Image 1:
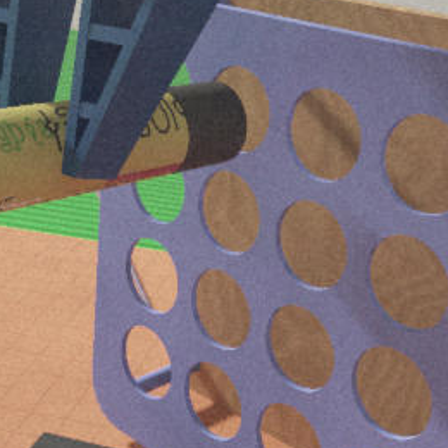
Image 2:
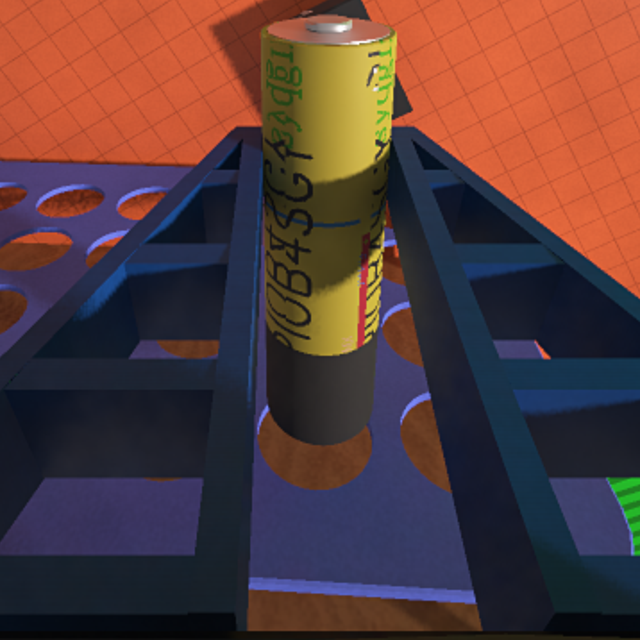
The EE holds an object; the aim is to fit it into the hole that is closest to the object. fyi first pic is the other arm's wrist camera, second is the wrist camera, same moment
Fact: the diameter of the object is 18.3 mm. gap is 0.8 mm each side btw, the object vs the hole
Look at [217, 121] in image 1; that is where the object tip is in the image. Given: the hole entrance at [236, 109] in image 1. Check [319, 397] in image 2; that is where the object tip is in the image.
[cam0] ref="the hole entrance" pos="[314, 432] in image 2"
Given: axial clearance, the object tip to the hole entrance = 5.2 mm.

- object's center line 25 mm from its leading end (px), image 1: [133, 136]
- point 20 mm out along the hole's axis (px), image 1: [171, 120]
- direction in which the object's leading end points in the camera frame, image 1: [0.67, -0.15, 0.73]
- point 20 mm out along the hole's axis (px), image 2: [318, 339]
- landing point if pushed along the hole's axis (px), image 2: [318, 420]
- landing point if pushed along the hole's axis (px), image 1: [233, 118]
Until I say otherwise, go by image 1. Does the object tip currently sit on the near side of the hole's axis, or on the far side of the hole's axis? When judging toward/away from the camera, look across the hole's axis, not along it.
far side
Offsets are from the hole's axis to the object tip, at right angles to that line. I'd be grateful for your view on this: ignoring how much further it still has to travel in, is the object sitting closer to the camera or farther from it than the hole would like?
farther
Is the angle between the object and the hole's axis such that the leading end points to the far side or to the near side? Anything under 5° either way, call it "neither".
neither
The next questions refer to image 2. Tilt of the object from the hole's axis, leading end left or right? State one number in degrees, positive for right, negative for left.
1
